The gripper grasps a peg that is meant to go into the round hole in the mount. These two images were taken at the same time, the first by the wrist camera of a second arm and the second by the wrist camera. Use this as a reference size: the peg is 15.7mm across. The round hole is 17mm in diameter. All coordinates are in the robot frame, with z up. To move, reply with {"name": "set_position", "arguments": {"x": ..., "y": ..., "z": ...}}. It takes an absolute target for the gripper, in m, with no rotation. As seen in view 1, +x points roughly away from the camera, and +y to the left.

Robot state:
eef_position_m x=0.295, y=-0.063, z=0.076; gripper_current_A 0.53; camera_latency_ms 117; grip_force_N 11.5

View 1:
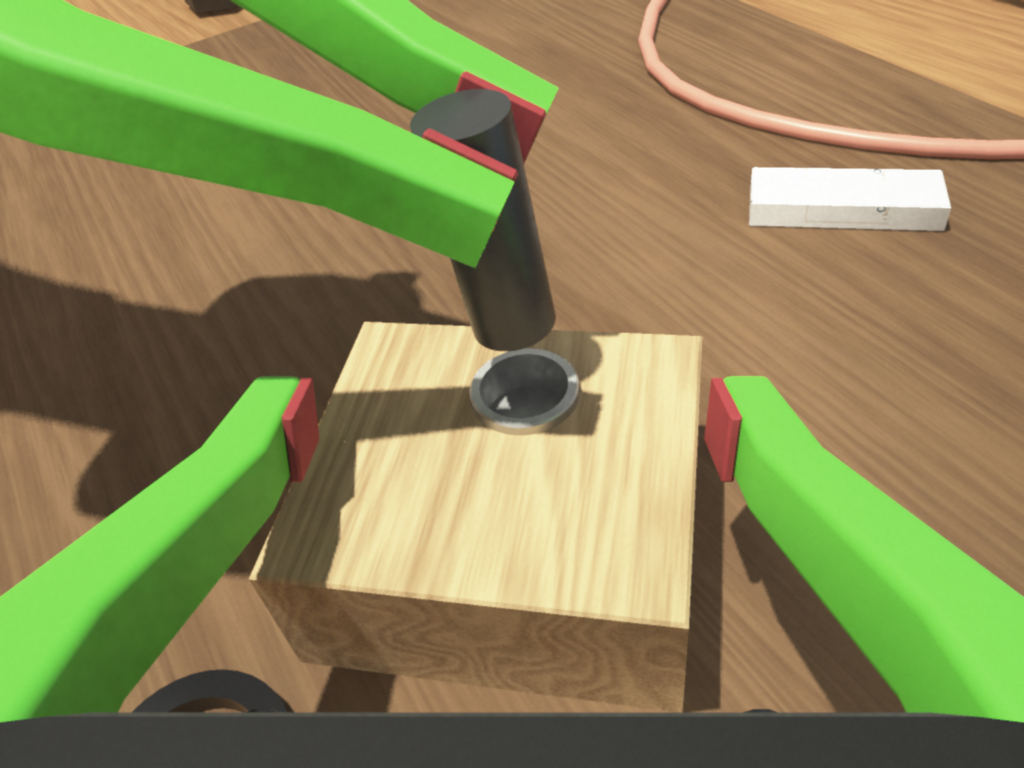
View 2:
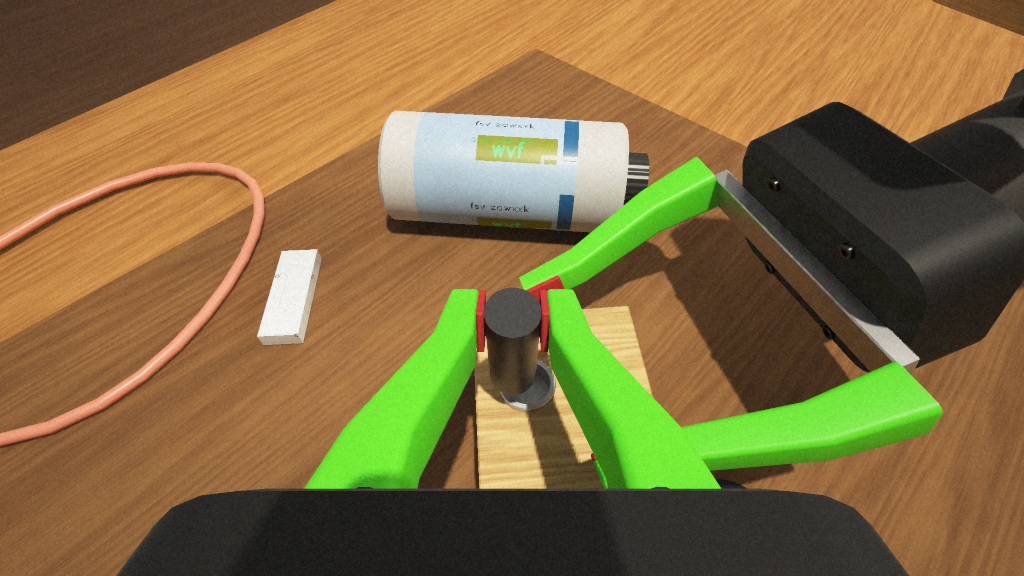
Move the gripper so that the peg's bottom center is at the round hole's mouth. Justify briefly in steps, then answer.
Now at x=0.295, y=-0.063, z=0.076
Move by x=-0.006, y=0.000, z=-0.011
x: 0.295 - 0.006 = 0.289
y: -0.063 + 0.000 = -0.063
z: 0.076 - 0.011 = 0.065
Answer: {"name": "set_position", "arguments": {"x": 0.289, "y": -0.063, "z": 0.065}}
